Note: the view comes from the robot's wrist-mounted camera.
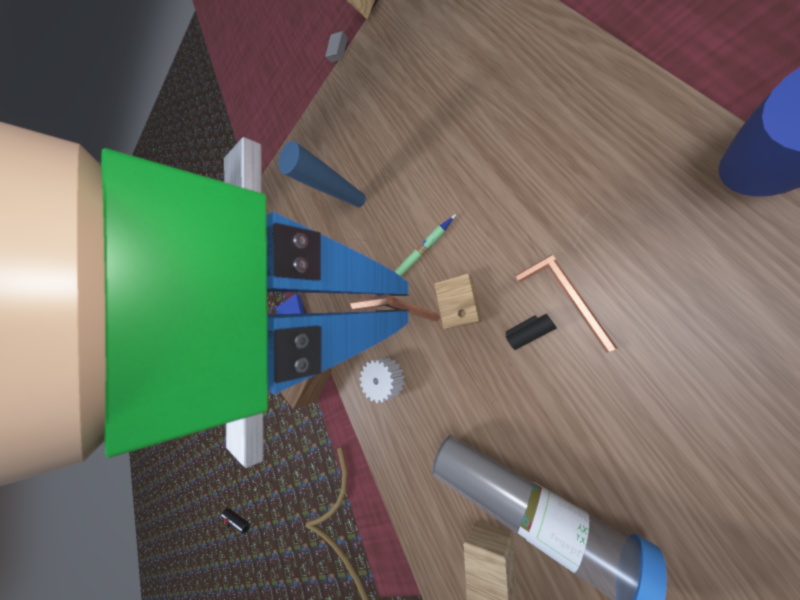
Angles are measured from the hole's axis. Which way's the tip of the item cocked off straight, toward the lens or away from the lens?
Toward
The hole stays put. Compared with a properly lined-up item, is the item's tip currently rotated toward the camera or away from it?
The tip is rotated 2° toward the camera.
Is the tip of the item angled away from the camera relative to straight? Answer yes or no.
no
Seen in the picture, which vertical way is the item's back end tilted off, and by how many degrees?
Up, 7°
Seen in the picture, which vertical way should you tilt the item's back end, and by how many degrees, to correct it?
Down, 7°
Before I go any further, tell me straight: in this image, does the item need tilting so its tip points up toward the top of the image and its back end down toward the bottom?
Yes
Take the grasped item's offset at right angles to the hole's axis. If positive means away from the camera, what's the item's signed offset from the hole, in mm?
+14.8 mm
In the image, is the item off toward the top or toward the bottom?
Bottom
